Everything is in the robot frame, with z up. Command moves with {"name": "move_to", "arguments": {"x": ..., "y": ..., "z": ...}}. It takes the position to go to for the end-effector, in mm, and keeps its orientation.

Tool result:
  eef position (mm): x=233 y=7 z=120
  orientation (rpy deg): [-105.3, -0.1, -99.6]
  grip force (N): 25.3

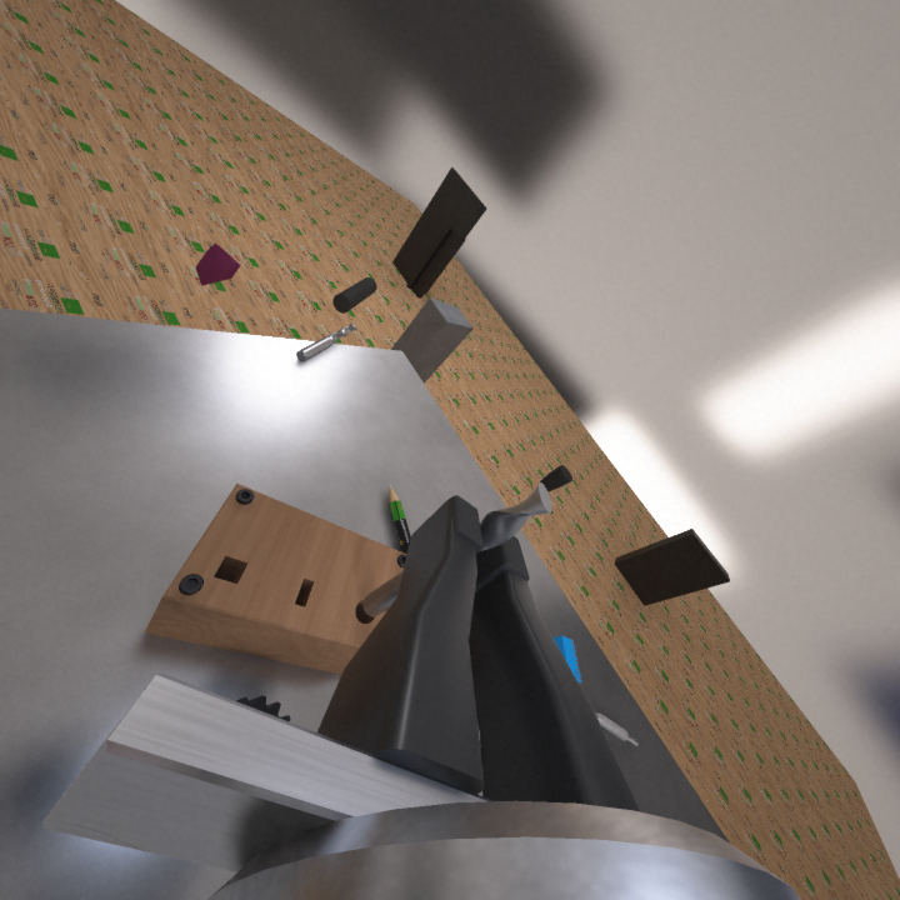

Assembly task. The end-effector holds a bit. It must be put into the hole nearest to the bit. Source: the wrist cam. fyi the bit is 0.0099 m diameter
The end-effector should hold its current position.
{"name": "move_to", "arguments": {"x": 233, "y": 7, "z": 120}}
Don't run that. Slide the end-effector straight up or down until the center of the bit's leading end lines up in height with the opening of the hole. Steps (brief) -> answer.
Now at x=233 y=7 z=120
Move by x=0 y=0 z=-5
x: 233 + 0 = 233
y: 7 + 0 = 7
z: 120 - 5 = 115
Answer: {"name": "move_to", "arguments": {"x": 233, "y": 7, "z": 115}}
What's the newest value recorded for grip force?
25.3 N
